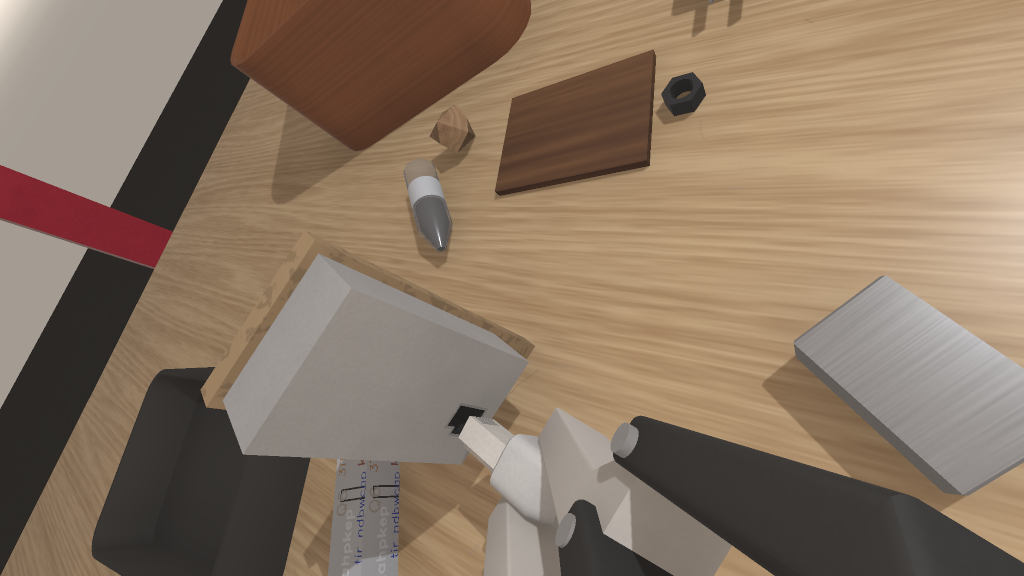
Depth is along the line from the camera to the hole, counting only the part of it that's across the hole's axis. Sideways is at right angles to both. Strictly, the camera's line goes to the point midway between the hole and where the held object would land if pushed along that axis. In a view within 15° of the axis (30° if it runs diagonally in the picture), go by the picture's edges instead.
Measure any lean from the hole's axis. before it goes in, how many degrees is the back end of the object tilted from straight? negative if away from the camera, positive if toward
+3°
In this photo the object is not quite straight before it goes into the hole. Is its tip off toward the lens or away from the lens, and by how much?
Away from the lens, 3°
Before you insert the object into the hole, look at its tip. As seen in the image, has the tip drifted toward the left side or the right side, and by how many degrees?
The left side, 6 degrees
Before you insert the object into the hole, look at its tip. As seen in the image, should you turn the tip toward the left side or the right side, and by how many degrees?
The right side, 6 degrees
